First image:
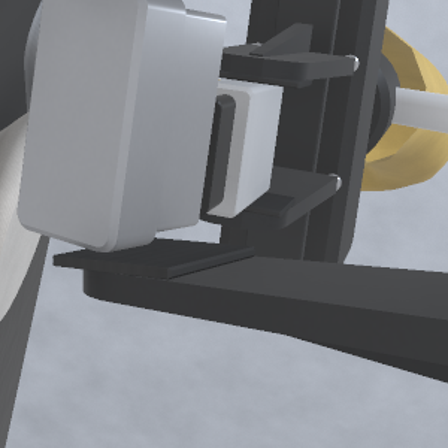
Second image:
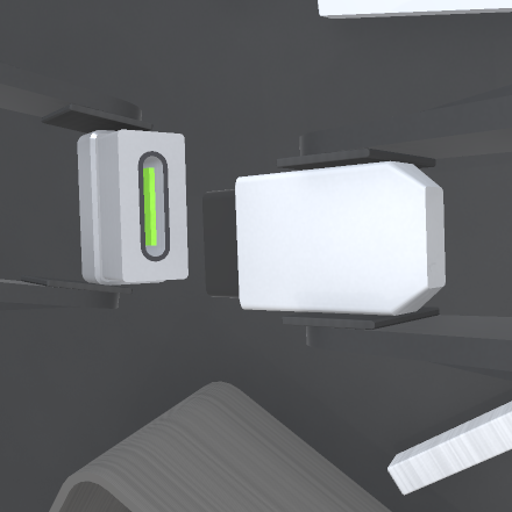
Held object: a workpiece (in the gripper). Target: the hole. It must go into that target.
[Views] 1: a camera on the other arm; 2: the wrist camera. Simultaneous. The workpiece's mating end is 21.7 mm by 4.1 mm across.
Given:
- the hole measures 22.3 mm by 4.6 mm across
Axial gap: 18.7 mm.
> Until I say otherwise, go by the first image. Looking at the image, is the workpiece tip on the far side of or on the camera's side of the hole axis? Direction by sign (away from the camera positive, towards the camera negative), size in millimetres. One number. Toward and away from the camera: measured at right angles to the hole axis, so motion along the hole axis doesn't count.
6
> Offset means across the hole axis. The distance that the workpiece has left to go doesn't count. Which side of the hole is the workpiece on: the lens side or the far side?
the far side
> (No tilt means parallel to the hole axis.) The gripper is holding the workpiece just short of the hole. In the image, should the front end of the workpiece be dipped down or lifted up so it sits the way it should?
up
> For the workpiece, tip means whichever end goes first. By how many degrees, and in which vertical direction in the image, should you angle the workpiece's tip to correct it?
5° up
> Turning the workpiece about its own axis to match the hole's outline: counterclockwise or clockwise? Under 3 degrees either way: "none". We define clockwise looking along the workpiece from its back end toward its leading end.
none
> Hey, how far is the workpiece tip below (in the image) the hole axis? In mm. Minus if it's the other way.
7
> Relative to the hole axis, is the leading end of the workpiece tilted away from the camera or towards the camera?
Towards
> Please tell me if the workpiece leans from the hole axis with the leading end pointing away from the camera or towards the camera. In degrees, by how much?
Towards, 17 degrees
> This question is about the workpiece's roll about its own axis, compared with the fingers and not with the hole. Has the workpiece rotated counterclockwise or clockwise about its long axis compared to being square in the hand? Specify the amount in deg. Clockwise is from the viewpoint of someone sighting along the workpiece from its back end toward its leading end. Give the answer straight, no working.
0 degrees
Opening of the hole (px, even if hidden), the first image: (171, 114)
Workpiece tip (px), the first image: (203, 157)
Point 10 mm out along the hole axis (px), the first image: (204, 114)
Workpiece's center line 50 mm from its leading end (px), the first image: (258, 132)
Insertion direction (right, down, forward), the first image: [-0.57, 0.00, -0.82]
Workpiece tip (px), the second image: (210, 244)
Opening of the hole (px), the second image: (154, 206)
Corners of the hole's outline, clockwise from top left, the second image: (142, 156), (162, 157), (165, 255), (145, 256)
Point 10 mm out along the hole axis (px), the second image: (173, 205)
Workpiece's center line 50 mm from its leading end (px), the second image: (424, 237)
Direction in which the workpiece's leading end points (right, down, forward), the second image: [-0.81, 0.00, 0.58]
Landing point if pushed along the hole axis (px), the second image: (172, 243)
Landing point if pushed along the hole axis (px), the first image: (143, 161)
